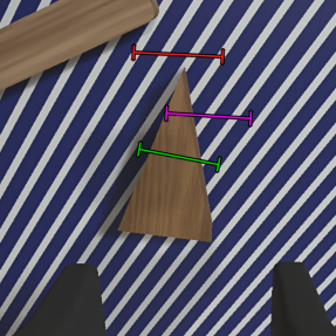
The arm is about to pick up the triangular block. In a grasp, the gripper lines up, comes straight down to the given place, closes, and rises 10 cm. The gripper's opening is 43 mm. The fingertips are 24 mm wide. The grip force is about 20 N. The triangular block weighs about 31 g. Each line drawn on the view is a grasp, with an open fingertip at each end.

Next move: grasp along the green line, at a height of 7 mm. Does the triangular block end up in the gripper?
Yes
